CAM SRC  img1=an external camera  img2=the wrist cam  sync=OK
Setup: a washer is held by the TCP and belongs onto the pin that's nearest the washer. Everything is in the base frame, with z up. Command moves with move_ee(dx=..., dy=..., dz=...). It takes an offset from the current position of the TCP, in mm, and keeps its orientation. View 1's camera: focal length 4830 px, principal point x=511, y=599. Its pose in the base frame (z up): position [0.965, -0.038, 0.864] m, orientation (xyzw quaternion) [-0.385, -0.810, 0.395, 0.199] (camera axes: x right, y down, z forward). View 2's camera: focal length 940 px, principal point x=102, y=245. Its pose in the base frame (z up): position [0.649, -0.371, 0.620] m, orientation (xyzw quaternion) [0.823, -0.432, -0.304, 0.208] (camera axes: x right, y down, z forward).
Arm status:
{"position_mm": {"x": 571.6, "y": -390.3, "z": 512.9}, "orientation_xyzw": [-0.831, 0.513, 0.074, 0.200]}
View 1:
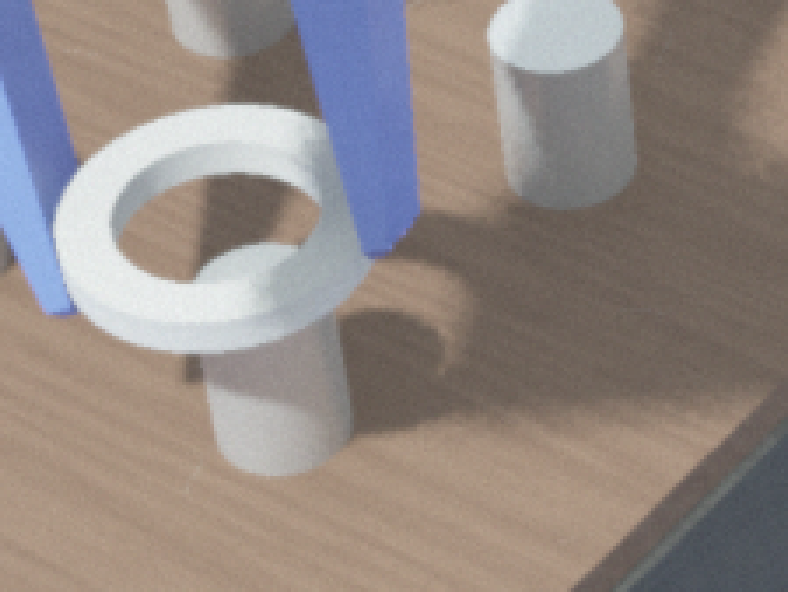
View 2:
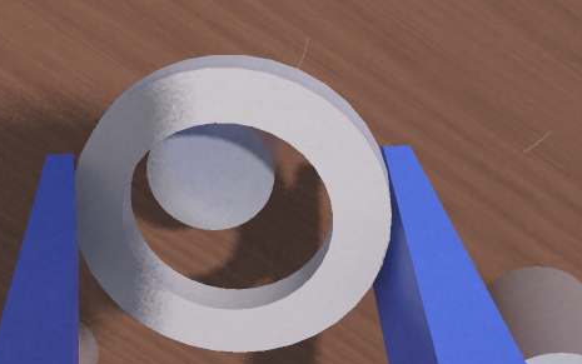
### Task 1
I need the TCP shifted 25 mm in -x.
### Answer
move_ee(dx=-25.0, dy=0.0, dz=0.0)
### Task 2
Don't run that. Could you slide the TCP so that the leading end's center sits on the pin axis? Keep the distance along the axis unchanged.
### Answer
move_ee(dx=-1.9, dy=3.5, dz=0.4)
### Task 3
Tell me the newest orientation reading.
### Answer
[-0.831, 0.513, 0.074, 0.200]
